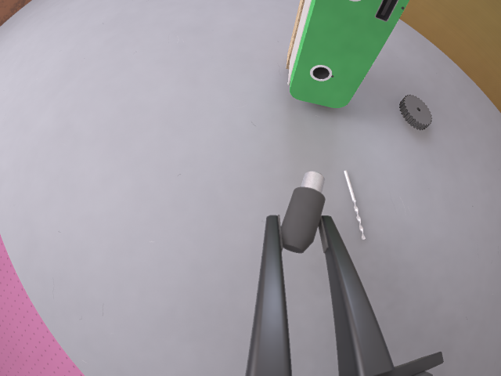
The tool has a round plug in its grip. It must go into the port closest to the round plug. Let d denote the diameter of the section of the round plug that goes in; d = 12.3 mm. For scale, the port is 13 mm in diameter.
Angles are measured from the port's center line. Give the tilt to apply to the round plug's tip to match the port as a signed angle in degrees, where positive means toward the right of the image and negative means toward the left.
-11°

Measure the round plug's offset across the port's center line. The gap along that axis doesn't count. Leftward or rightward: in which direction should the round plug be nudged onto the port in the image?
Rightward

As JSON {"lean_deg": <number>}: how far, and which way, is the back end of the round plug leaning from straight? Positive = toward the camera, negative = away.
{"lean_deg": 9}

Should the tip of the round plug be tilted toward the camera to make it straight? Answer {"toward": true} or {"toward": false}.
{"toward": true}

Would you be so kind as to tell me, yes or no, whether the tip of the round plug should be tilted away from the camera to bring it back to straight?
No
